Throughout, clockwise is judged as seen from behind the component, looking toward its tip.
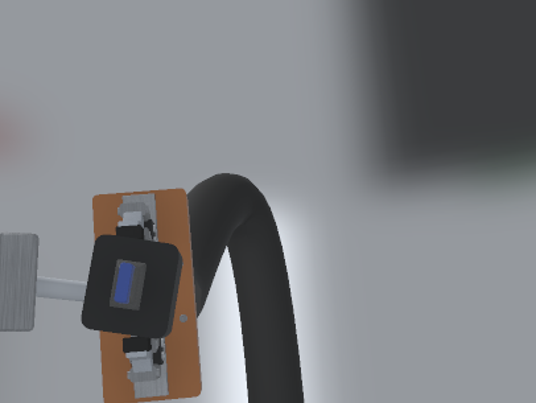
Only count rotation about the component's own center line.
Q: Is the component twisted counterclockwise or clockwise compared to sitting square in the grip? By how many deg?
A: counterclockwise, 13°
